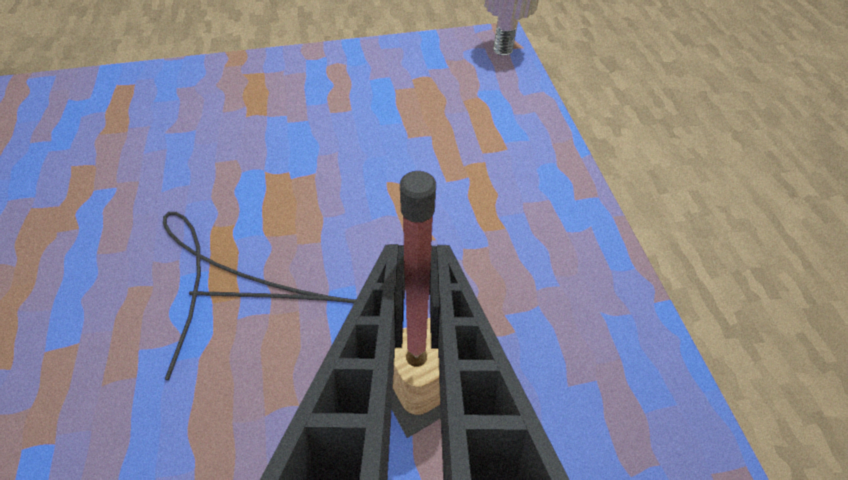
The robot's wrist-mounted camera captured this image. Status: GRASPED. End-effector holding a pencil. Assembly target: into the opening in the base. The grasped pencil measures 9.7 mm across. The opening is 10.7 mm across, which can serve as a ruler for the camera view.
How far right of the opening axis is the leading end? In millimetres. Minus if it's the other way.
0
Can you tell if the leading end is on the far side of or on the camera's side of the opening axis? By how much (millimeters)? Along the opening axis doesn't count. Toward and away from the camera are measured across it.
Camera's side, 4 mm
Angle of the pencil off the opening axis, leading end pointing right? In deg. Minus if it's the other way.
0
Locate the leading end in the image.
x=416, y=356
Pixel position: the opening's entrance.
x=416, y=356
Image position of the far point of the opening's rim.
x=416, y=346
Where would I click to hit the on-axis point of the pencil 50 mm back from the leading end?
x=416, y=308
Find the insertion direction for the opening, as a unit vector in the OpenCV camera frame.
[0.00, 0.56, 0.83]
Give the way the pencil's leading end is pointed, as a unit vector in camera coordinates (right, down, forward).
[0.00, 0.56, 0.83]
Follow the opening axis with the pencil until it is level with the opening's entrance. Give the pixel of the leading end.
x=416, y=364
